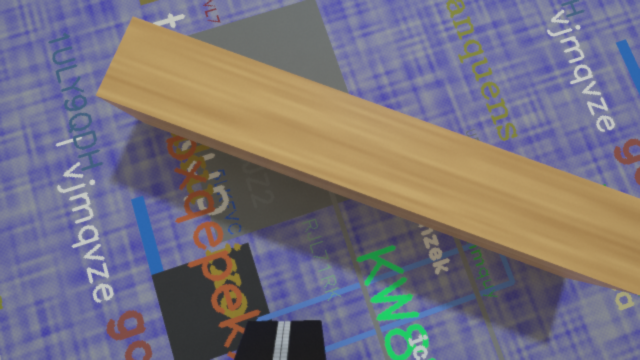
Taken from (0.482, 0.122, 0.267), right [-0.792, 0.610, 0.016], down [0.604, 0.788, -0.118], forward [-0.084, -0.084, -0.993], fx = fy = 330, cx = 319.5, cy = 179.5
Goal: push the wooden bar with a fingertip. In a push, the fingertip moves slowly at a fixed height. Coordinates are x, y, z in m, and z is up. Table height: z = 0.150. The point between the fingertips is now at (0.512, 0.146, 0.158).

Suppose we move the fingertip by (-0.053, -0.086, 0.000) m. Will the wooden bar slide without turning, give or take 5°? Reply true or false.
false
